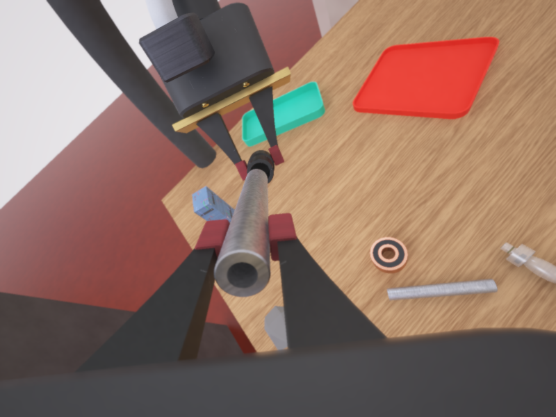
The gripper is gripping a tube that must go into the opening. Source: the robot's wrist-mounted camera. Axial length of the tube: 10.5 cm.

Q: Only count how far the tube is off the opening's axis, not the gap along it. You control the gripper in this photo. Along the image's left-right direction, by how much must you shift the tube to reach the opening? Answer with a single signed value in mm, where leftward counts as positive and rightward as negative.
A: -1.9 mm
